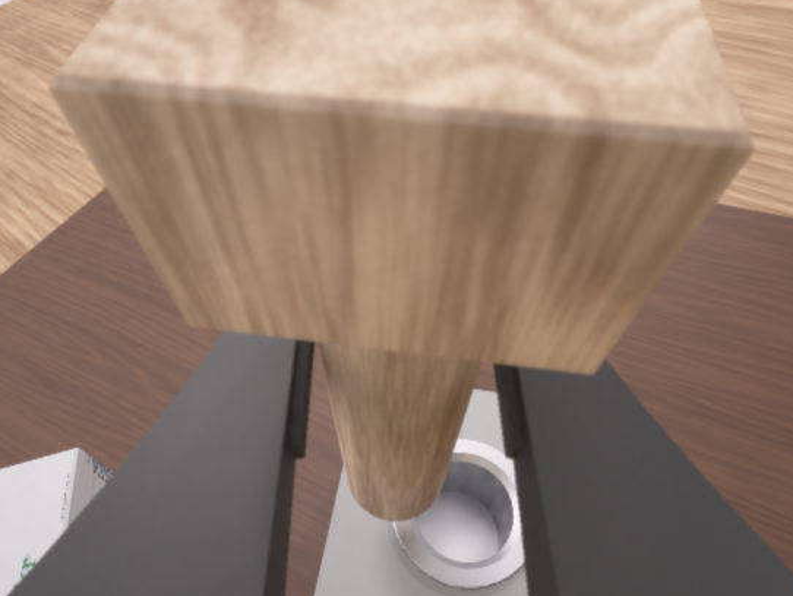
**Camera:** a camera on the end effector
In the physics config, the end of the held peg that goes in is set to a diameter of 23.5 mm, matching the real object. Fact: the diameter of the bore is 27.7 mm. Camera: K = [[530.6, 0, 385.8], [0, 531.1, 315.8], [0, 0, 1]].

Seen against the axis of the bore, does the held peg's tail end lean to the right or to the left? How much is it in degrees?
Right, 0.8 degrees
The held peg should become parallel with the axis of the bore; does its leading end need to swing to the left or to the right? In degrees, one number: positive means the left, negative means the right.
-0.8
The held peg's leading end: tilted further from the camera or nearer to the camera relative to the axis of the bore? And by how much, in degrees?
Further, 3.8 degrees
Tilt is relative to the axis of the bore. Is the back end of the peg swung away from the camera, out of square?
No
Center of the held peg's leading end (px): (395, 469)
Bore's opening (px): (464, 506)
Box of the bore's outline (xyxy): [414, 458, 515, 560]
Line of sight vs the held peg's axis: 17.1 degrees
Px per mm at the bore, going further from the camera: 3.6
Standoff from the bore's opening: 25.1 mm
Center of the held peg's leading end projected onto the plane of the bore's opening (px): (393, 503)
